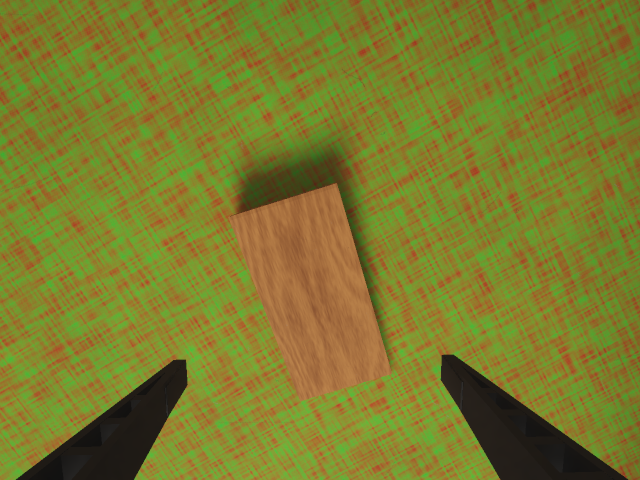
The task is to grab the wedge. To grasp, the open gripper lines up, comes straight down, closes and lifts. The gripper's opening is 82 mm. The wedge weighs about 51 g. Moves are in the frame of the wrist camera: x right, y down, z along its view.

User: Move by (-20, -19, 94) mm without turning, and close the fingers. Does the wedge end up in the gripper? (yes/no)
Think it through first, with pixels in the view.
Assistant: Open fingertips: (208, 281) and (353, 279)
Their height above the table: 7 mm
Way in: a finger hits the wedge at (355, 274).
Answer: no

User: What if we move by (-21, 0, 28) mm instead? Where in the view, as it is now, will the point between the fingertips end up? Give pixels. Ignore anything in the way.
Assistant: (262, 346)
